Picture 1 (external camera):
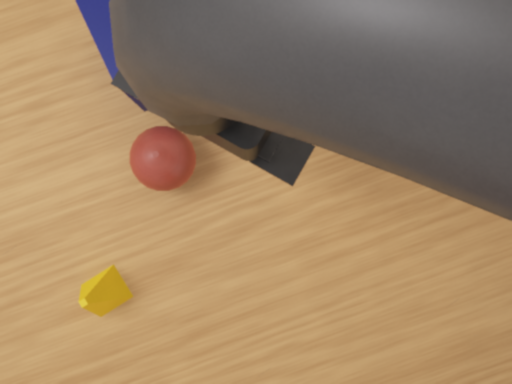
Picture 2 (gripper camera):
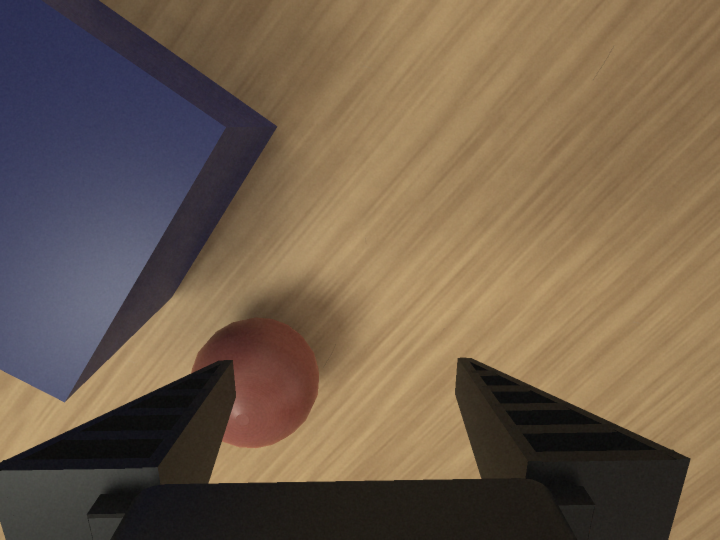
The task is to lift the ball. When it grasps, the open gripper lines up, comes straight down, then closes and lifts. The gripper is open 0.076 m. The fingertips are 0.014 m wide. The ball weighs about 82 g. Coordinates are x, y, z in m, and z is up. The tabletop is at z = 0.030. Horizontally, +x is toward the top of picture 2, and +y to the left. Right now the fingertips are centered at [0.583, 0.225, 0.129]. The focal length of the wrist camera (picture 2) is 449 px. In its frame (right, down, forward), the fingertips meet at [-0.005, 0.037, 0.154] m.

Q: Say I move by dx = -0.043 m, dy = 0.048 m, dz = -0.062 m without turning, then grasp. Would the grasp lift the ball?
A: Yes.
